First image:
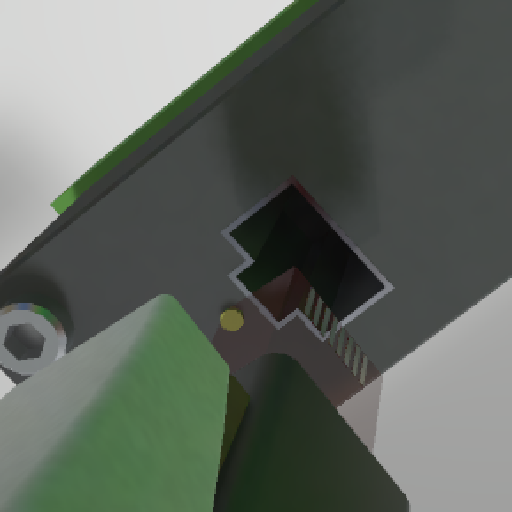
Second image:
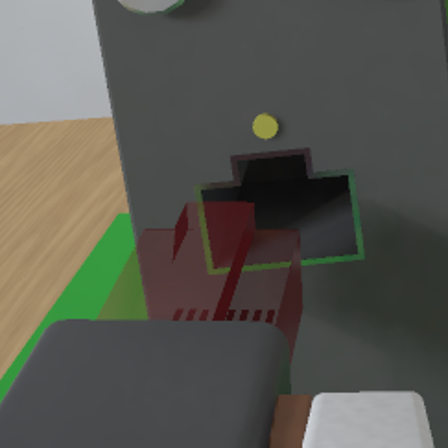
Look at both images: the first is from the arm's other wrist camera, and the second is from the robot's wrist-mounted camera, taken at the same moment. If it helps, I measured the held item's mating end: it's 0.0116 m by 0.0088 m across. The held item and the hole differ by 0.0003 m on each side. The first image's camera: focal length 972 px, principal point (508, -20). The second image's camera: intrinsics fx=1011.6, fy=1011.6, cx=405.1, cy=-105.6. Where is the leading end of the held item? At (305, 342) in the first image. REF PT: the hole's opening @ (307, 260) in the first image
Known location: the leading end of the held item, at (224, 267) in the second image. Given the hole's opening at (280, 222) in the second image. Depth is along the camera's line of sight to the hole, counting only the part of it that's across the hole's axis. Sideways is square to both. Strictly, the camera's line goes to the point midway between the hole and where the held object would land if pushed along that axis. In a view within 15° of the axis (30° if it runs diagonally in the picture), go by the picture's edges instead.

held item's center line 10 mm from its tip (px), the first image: (282, 425)
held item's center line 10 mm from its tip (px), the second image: (192, 355)
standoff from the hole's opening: 7.6 mm
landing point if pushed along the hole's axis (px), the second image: (241, 215)
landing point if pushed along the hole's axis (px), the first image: (323, 292)
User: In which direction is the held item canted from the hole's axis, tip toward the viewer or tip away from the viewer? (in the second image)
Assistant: toward
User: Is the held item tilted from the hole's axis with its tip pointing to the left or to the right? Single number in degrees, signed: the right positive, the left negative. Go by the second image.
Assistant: 2
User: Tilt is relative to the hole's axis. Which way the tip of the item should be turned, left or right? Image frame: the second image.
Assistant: It should be turned to the left.
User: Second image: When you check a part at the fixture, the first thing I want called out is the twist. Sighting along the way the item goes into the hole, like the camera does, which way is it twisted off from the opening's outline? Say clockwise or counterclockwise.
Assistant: clockwise
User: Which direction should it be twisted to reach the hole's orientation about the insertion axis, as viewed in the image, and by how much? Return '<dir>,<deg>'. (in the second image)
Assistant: counterclockwise,6
